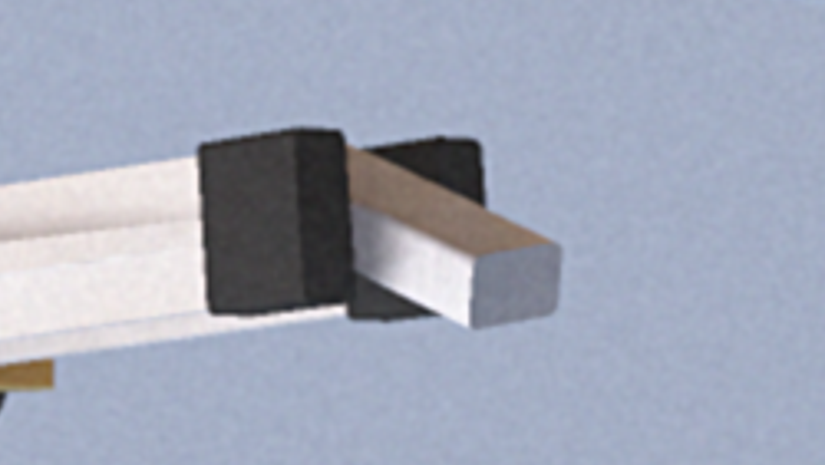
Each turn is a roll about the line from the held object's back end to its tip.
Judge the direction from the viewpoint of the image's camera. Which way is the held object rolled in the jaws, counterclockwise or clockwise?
Counterclockwise

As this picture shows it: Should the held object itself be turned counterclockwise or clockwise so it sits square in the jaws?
Clockwise

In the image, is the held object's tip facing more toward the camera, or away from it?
Toward

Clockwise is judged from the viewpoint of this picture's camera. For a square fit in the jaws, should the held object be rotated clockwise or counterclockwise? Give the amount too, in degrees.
13° clockwise
